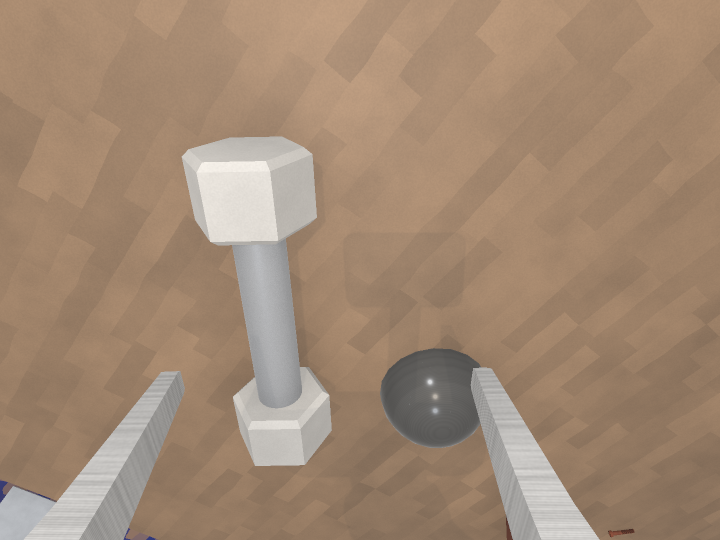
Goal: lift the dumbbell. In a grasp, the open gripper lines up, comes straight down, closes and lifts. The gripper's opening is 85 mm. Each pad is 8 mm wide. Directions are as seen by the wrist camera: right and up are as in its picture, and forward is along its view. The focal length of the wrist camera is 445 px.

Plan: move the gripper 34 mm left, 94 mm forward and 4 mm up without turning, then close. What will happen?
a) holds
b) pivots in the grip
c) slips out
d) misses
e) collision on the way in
a

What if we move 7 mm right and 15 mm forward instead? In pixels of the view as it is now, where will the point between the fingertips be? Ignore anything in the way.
[351, 367]

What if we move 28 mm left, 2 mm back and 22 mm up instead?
[228, 302]
